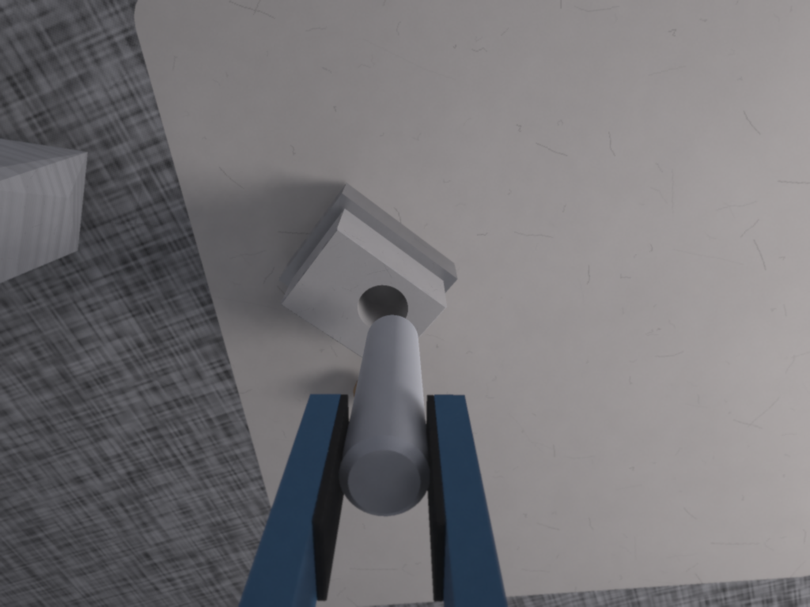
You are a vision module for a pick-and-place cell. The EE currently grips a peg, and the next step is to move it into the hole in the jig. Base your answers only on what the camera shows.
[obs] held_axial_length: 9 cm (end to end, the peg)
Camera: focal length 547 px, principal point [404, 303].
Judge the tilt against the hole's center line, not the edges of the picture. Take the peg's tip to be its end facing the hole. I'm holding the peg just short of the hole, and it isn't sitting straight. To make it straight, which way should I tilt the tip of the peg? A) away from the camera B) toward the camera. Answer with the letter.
B
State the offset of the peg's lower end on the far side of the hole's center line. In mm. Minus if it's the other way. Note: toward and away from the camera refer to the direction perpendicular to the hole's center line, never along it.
4
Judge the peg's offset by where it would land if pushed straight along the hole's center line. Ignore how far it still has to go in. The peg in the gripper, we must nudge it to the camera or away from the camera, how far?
To the camera, 4 mm.
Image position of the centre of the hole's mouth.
[382, 308]
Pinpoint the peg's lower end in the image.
[392, 338]
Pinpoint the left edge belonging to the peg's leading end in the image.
[372, 336]
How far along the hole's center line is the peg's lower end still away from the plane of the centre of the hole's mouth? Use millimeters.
14 mm
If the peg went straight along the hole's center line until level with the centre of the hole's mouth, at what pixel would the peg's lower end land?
[393, 319]
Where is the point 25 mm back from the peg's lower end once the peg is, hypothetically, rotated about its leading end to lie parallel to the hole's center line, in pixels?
[390, 377]
